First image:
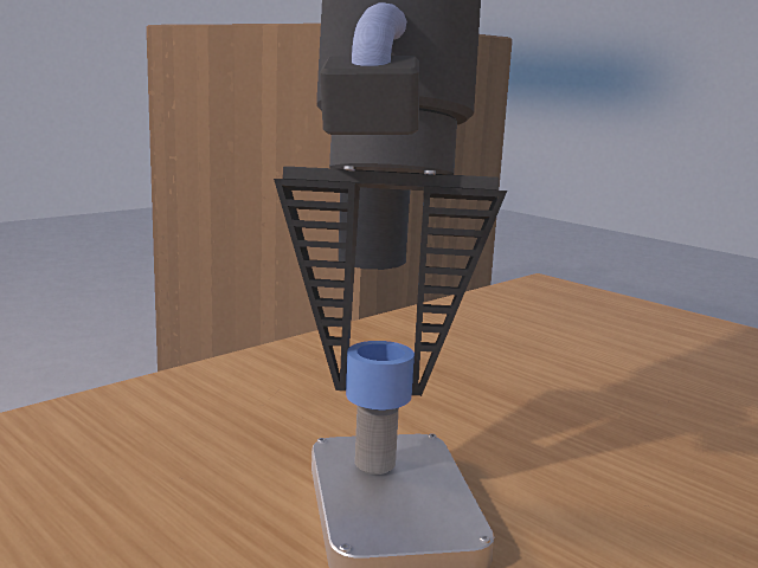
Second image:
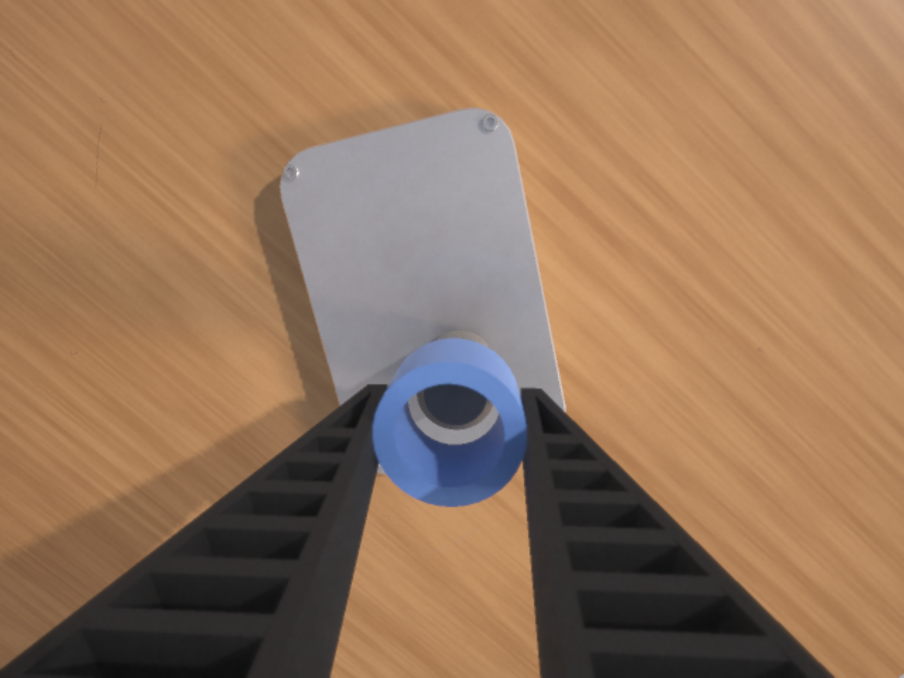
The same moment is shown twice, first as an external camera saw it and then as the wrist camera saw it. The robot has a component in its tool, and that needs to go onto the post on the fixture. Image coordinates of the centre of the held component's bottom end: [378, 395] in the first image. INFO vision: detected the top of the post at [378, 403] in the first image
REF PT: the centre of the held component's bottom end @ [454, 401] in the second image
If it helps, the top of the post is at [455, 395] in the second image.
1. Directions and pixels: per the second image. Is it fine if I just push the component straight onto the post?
Yes. It's lined up and straight, so guide it straight on.
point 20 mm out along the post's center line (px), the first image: [380, 362]
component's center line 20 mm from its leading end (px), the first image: [380, 355]
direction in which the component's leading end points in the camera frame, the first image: [-0.04, 0.96, 0.27]
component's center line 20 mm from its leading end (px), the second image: [449, 433]
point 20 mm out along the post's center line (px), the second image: [451, 426]
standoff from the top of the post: 3.5 mm
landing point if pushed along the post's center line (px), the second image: [455, 396]
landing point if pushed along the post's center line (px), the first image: [378, 402]
